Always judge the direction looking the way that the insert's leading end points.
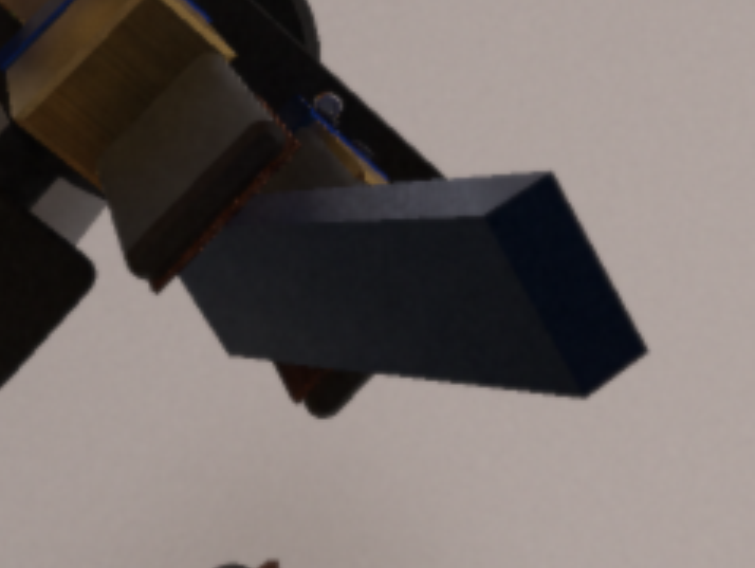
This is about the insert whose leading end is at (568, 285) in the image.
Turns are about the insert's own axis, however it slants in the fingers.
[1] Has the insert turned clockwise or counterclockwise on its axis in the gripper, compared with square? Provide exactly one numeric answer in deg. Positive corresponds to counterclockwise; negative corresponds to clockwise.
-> +19
